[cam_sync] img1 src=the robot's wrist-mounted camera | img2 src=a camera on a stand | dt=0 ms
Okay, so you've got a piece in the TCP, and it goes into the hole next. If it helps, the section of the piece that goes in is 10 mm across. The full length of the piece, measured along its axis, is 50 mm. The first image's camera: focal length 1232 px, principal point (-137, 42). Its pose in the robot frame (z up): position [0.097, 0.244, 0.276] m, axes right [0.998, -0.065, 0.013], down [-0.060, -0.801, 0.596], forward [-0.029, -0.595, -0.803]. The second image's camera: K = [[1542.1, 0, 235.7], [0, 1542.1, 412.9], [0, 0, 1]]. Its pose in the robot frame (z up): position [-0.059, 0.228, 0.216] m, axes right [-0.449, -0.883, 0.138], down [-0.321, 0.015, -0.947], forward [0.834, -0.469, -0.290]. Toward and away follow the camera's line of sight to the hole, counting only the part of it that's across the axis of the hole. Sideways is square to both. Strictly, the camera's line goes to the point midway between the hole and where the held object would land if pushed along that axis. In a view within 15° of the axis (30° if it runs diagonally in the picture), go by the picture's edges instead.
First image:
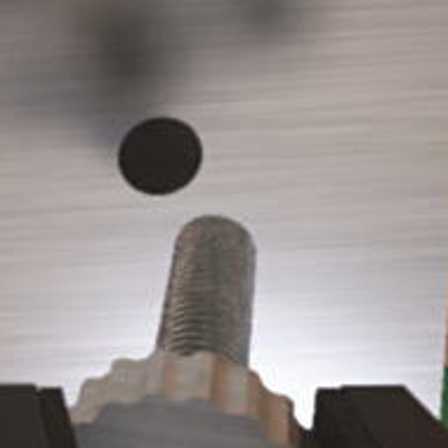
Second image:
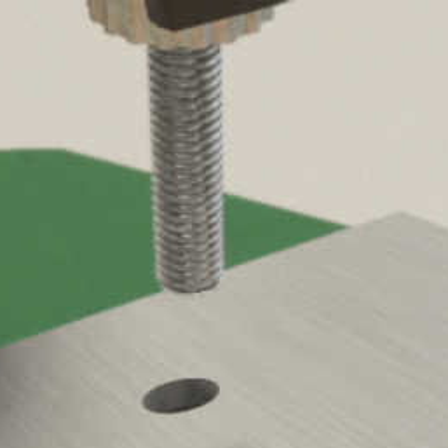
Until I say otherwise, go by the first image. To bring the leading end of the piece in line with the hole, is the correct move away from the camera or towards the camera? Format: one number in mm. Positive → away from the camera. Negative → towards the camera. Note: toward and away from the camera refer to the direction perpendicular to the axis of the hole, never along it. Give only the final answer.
-7
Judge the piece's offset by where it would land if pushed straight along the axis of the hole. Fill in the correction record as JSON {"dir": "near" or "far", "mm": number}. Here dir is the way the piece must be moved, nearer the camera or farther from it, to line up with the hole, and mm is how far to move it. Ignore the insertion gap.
{"dir": "near", "mm": 7}
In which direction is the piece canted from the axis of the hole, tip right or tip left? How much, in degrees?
Right, 16.4°
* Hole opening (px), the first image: (160, 156)
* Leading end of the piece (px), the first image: (215, 248)
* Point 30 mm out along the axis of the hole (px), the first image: (219, 259)
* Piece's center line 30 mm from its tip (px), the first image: (197, 385)
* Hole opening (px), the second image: (180, 395)
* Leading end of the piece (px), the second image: (190, 279)
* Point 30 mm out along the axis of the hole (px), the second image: (140, 198)
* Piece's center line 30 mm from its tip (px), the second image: (185, 93)
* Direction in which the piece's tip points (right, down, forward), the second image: [0.00, 0.75, 0.66]
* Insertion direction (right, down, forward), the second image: [0.17, 0.89, 0.43]
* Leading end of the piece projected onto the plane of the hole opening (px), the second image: (208, 374)
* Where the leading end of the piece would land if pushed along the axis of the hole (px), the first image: (185, 198)
